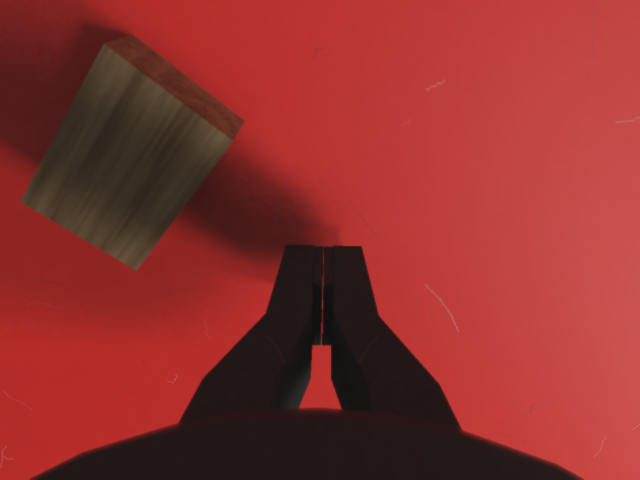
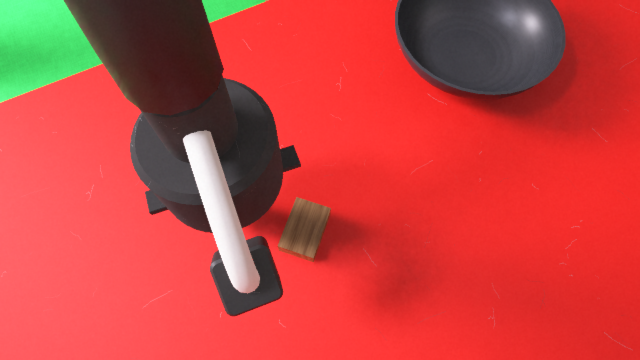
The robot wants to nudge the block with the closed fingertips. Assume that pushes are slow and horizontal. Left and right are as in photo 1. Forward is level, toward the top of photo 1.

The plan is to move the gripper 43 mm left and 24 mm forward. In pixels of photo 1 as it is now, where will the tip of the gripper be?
(154, 198)

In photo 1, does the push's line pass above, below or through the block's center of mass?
Below it

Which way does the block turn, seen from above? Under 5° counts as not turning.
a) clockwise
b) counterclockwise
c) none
a

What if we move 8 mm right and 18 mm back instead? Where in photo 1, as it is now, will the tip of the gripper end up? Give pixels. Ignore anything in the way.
(350, 326)
